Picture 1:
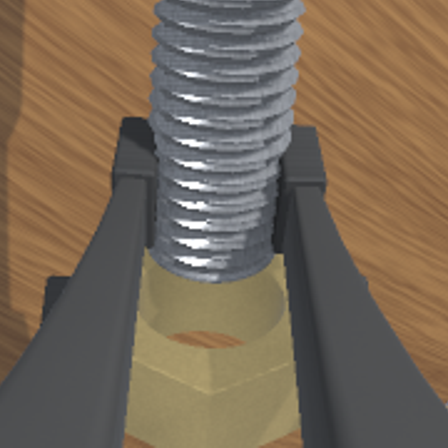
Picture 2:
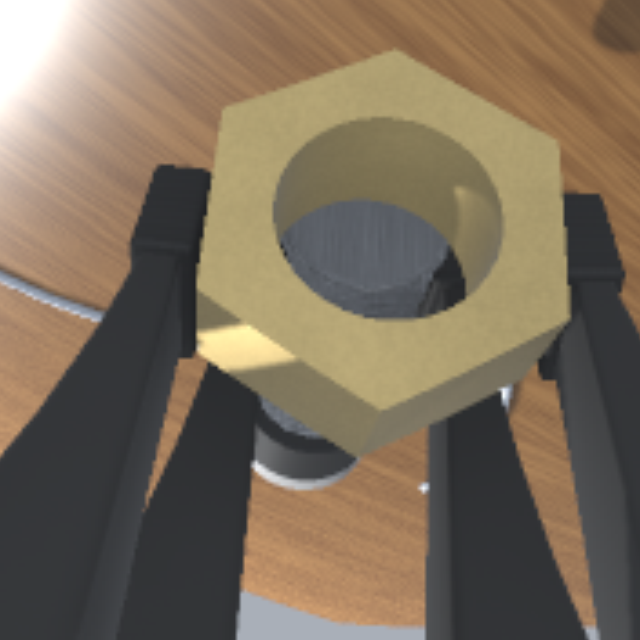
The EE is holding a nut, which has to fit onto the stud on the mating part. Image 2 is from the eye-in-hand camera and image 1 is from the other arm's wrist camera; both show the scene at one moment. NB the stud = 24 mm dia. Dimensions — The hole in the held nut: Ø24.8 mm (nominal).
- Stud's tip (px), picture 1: (210, 246)
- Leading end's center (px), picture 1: (210, 297)
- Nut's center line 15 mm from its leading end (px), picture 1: (204, 356)
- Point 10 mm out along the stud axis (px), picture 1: (207, 287)
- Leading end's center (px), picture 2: (366, 287)
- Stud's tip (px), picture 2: (368, 205)
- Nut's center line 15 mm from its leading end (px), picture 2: (382, 235)
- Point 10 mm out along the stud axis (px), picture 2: (378, 170)
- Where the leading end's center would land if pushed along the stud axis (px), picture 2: (364, 292)
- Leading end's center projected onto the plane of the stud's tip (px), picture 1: (210, 288)
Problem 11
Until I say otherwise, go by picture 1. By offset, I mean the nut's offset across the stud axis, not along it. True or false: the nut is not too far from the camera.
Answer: True
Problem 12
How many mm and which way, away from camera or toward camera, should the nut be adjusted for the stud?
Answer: 12 mm away from the camera.
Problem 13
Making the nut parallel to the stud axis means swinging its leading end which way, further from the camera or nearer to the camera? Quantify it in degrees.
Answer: 1° further
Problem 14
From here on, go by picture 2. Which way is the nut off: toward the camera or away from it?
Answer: Toward the camera, 12 mm.
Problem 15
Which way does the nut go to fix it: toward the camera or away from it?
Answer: Away from the camera, 12 mm.
